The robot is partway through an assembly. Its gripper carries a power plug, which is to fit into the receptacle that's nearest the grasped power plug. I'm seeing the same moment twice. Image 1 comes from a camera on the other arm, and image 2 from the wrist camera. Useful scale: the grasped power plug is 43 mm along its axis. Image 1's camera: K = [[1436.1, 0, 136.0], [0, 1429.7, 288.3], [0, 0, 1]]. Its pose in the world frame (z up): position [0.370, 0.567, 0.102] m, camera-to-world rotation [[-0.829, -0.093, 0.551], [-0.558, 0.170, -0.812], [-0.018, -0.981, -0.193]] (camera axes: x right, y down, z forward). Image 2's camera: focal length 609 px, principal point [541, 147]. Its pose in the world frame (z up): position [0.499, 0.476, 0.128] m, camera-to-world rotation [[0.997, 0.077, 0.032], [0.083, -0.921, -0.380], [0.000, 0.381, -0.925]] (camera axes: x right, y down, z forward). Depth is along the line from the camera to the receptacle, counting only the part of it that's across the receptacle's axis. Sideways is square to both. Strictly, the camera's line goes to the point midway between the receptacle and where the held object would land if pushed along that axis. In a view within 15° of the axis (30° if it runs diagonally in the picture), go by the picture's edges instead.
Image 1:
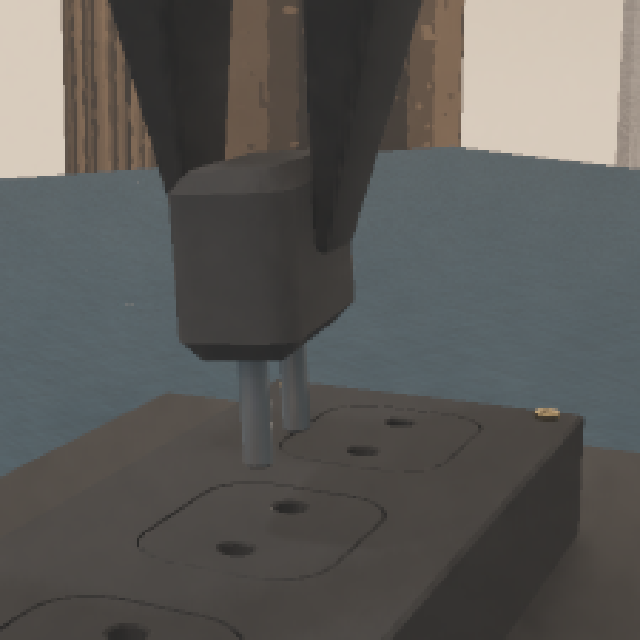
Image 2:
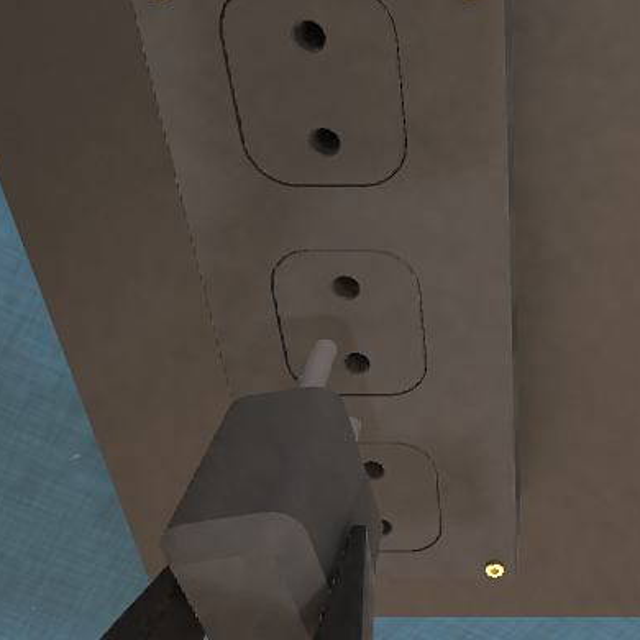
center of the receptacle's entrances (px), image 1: [264, 526]
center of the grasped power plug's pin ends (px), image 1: [279, 446]
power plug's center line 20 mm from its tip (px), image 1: [270, 314]
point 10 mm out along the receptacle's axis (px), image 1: [264, 461]
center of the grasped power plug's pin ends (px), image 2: [338, 386]
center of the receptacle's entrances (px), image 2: [351, 326]
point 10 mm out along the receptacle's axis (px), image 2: [335, 361]
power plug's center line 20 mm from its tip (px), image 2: [308, 477]
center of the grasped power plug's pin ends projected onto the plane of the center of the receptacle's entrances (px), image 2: [354, 347]
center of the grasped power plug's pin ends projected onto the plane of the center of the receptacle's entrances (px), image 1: [279, 515]
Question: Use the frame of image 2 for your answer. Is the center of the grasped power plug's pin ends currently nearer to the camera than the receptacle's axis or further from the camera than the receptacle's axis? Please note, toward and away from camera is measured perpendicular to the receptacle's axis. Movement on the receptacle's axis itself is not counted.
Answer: further
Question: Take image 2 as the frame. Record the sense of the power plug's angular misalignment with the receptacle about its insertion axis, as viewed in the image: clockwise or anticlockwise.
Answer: anticlockwise
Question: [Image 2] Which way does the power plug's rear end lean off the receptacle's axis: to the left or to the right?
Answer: right
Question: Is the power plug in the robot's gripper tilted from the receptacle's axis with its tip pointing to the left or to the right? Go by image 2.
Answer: left
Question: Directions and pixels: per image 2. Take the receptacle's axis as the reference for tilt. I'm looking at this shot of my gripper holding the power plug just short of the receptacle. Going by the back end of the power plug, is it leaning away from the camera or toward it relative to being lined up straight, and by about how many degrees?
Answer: Toward the camera, 2°
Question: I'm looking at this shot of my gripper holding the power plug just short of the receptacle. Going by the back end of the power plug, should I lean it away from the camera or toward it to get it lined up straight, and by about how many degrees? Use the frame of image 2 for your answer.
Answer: Away from the camera, 2°
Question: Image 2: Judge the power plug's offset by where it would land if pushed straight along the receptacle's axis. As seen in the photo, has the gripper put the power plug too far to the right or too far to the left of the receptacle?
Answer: It has put it too far to the right.
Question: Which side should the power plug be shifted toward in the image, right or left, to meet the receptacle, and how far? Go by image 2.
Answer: Left, 2.2 mm
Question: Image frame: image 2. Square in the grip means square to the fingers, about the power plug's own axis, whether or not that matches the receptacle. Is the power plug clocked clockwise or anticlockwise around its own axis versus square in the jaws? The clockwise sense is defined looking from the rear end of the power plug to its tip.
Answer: anticlockwise
